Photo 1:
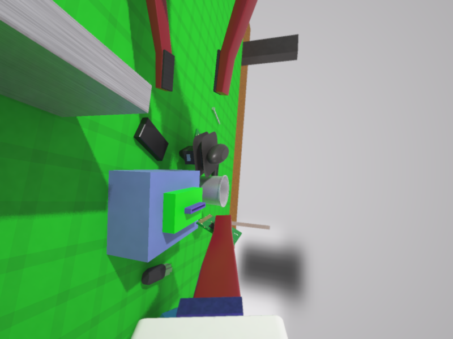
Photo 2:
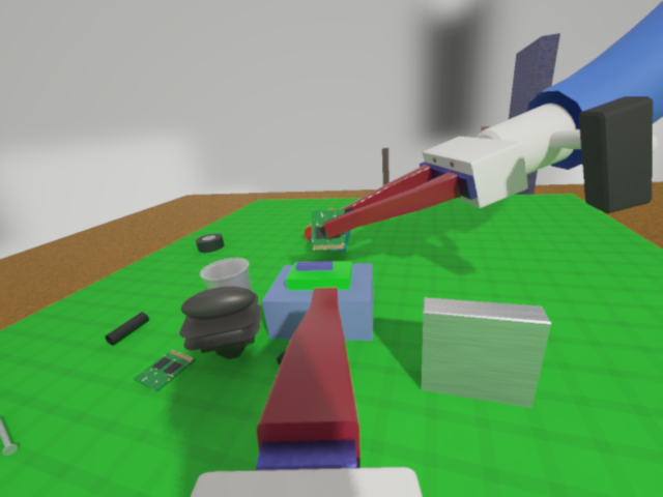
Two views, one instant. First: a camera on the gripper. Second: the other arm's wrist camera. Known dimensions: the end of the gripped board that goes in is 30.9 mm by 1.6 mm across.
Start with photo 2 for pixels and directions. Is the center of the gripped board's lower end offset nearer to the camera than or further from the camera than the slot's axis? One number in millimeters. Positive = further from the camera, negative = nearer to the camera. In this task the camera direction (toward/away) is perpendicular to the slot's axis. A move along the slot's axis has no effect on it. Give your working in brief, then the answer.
Photo 2: leading end at [328, 249], slot at [314, 262]
Photo 1: leading end at [203, 218], slot at [199, 207]
Let g be the gap along the axis, d the offset away from photo 2's camera, and s the offset to the right in photo 2
s ≈ 15.2 mm
In photo 2 it looks 10.6 mm out along the axis: 0.9 g + 0.43 d - 0.01 s = 10.6
In photo 1 it looks 8.9 mm across the axis (down is positive): 0.9 d + 0.44 s = 8.9
Solving: g = 10.8 mm, d = 2.5 mm
Answer: 2.5
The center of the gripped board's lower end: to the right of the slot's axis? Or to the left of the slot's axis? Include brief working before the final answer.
Leading end at [328, 249], slot at [314, 262]
Gap along the axis ≈ 10.7 mm
Pushed straight in, it lands at [330, 259]
Its miss has a component of 16.3 px to the right
Scale that way ≈ 1.07 px/mm
Offset = 16.3 / 1.07 = 15.2 mm
Answer: right
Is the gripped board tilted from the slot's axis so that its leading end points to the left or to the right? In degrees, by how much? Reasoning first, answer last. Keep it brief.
Leading end at [328, 249]
30 mm back along its center line: [327, 217]
If it were straight, that would be at [325, 218]
The difference has a component of 3.0 px to the right
At about 1.1 px/mm, that's 3.0 / 1.1 = 2.7 mm
Its back end leans asin(2.7 / 30) = 5° that way, so its leading end points to the left
Answer: left, 5°
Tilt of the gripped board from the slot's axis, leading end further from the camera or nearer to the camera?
nearer
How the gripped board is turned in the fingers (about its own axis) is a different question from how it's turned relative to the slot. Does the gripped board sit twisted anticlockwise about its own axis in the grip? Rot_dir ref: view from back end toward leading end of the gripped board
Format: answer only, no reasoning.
no
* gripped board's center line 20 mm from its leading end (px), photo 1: [222, 229]
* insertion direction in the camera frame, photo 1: [-0.96, -0.04, 0.28]
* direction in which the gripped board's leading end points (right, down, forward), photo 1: [-0.86, -0.44, 0.25]
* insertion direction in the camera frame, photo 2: [0.10, 0.92, 0.39]
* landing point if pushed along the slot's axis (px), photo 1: [192, 217]
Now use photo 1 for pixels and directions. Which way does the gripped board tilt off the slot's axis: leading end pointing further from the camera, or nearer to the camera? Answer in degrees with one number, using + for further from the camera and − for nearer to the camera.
-6
